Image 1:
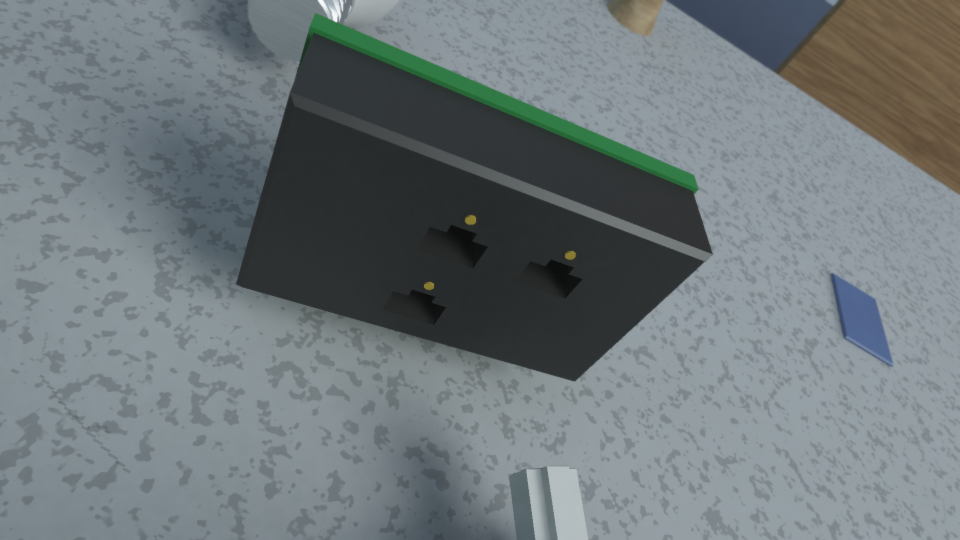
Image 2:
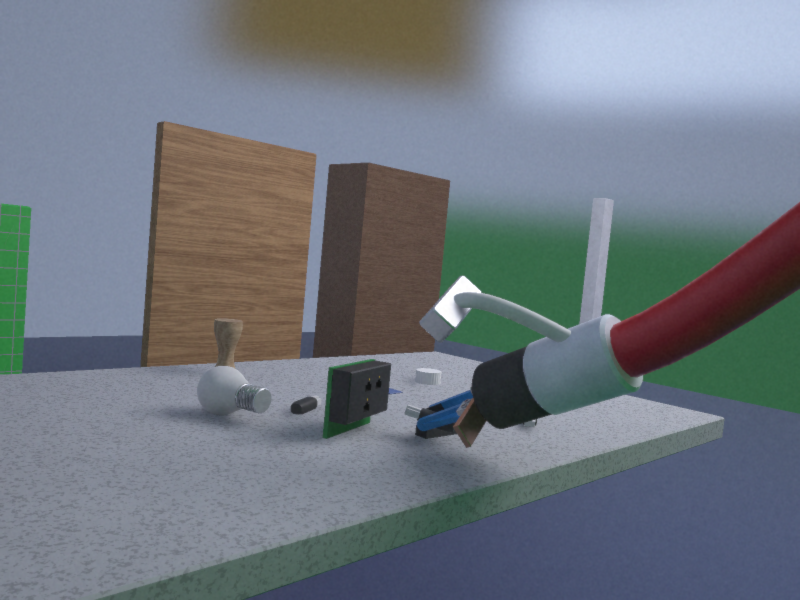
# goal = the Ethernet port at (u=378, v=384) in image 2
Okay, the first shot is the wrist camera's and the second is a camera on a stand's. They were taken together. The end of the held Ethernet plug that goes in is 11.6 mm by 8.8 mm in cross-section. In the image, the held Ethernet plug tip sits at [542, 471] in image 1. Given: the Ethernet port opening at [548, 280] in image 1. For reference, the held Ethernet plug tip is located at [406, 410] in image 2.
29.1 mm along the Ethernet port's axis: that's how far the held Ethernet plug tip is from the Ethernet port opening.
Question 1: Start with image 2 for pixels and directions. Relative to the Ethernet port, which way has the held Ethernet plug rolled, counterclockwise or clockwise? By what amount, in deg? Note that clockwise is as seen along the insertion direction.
Clockwise, 1°
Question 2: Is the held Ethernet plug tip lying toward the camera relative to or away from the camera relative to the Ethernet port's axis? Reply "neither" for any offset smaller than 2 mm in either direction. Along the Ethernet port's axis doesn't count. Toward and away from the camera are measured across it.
Away
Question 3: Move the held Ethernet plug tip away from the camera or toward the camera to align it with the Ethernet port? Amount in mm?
Toward, 14.3 mm
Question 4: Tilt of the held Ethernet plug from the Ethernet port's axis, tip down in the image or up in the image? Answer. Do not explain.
Up
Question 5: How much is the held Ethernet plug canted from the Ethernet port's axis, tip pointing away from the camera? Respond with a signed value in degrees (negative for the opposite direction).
-15
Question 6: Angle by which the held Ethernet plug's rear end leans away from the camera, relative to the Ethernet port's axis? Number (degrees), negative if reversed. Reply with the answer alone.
15
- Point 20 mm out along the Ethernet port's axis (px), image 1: [554, 364]
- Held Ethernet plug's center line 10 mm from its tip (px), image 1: [550, 525]
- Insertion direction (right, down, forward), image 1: [0.02, -0.74, 0.67]
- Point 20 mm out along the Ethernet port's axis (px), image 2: [396, 388]
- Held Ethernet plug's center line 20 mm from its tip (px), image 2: [425, 416]
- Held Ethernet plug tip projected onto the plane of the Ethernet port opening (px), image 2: [381, 404]
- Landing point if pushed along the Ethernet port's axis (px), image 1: [536, 349]
